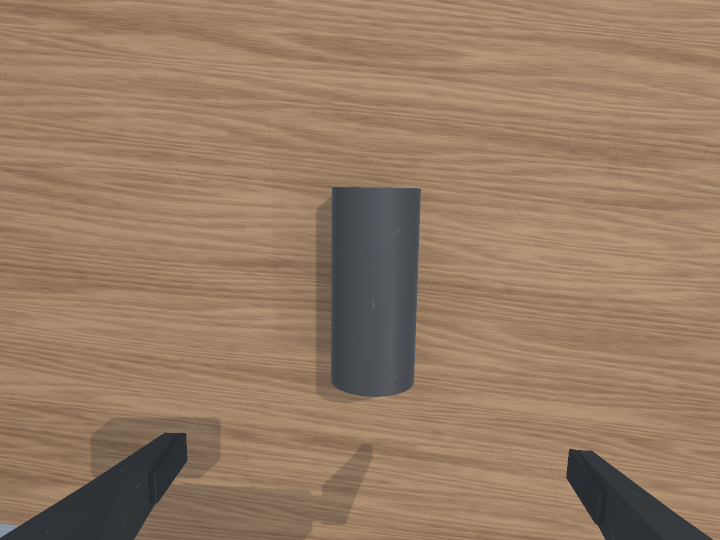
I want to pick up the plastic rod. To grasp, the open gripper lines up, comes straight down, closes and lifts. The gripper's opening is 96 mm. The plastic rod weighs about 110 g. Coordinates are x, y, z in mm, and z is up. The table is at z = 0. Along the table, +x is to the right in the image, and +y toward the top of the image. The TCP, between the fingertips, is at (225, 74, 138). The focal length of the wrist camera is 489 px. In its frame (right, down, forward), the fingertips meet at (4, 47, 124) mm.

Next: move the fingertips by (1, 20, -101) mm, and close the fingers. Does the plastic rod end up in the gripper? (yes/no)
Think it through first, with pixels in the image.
Open fingertips: (273, 288) and (487, 295)
Their height above the table: 37 mm
Way in: clear.
The fingers overlap it by 5 mm from their tips.
They meet a corner or a slope.
That's too steep for friction to hold.
Answer: no

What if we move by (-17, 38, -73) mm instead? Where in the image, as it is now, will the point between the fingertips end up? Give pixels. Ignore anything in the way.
(333, 260)

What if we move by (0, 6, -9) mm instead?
(374, 416)

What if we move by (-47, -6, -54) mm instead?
(249, 386)

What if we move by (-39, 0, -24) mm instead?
(247, 407)
